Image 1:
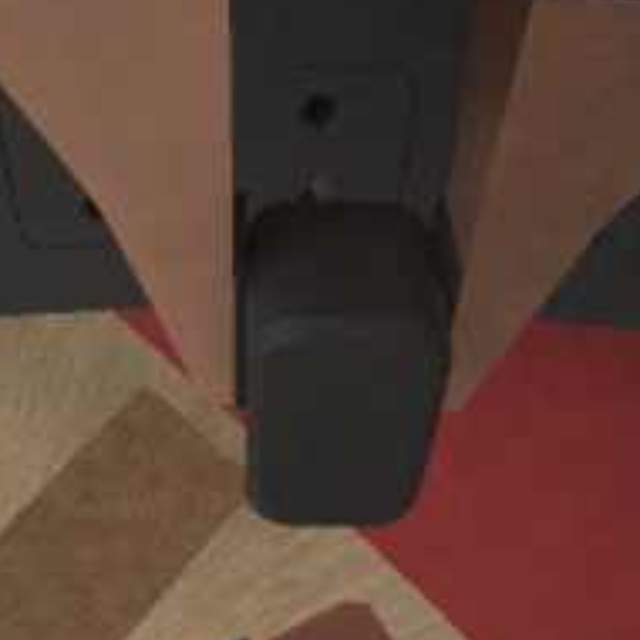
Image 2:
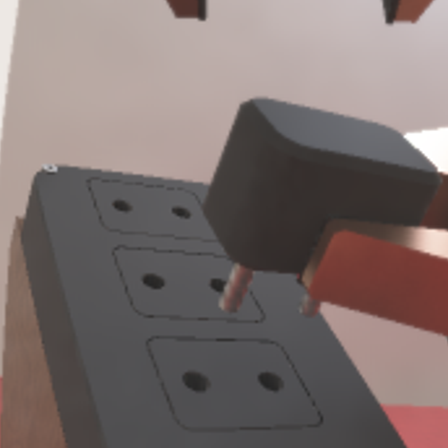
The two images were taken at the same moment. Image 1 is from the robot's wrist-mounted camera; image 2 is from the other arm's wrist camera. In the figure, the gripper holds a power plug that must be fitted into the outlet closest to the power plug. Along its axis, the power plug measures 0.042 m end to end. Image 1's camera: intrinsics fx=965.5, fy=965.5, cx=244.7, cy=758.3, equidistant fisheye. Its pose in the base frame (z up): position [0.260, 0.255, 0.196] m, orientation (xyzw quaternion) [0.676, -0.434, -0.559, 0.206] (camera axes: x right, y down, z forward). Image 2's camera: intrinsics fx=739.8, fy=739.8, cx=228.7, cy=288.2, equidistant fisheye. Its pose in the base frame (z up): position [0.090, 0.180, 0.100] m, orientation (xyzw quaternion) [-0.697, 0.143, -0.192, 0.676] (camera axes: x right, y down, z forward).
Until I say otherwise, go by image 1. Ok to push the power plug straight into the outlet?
Yes. It's lined up and straight, so push it straight in.
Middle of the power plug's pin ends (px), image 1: (324, 234)
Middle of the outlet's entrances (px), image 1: (317, 160)
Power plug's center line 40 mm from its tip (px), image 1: (341, 434)
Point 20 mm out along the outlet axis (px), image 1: (325, 232)
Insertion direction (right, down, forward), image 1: [0.00, -0.93, 0.36]
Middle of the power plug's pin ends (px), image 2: (268, 310)
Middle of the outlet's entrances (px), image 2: (234, 381)
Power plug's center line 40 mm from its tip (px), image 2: (344, 141)
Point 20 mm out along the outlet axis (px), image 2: (266, 313)
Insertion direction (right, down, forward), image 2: [-0.33, 0.79, 0.52]
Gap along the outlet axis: 20.7 mm
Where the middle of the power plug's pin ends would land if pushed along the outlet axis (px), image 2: (235, 381)
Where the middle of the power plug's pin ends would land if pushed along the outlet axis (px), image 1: (317, 159)
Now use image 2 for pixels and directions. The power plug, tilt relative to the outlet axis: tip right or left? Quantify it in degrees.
0.0 degrees
